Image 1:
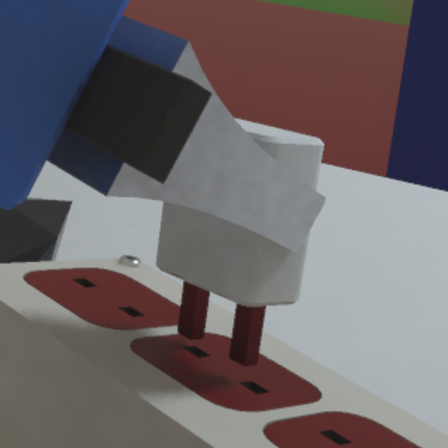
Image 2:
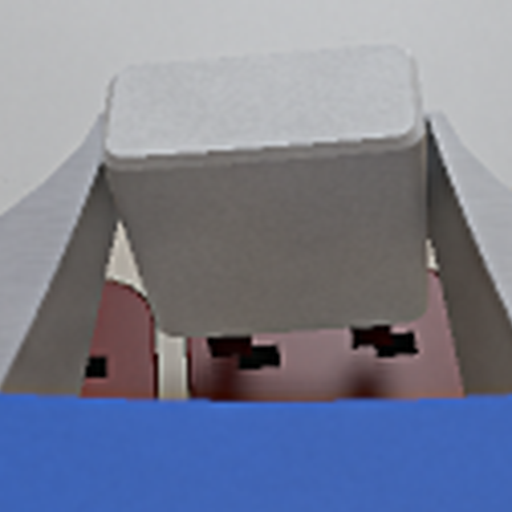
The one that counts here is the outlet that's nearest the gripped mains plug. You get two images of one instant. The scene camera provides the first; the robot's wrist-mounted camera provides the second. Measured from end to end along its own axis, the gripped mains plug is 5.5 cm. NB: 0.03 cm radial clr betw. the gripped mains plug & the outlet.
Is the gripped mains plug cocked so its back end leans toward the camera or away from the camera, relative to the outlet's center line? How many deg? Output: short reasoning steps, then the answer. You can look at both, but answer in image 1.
If it were straight, the gripped mains plug would be seen about 70° from end-on
It's seen about 75° from end-on
Its back end leans 75 - 70 = 5° away from the camera, so its tip points toward the camera
=> Away, 5 deg
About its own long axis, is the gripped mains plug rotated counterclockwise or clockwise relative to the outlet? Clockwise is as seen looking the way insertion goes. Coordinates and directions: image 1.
Clockwise
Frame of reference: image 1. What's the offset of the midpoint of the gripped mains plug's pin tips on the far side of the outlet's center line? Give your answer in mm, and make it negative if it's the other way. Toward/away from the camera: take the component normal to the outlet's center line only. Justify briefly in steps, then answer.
Image 1: tip at (215, 349), outlet at (224, 369)
Image 2: tip at (301, 343), outlet at (327, 351)
Let g be the gap along the axis, d the offset away from image 1's camera, and s the offset to the right in image 1
s ≈ -3.3 mm
In image 1 it looks 4.3 mm out along the axis: 0.93 g + 0.36 d = 4.3
In image 2 it looks -4.0 mm across the axis (right is positive): -0.81 d + 0.58 s = -4.0
Solving: g = 3.6 mm, d = 2.6 mm
=> 2.6
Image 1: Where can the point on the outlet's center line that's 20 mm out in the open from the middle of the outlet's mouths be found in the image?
(242, 293)
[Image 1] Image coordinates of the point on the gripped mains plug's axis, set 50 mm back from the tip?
(244, 146)
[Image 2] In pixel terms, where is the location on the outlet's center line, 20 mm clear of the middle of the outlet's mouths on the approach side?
(332, 277)
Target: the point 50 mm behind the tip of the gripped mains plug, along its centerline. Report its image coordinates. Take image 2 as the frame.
(263, 126)
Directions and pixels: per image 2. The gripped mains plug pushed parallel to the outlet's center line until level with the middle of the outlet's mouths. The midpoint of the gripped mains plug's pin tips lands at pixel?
(301, 355)
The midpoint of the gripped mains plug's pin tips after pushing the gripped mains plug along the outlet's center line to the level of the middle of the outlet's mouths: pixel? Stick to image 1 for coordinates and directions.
(212, 362)
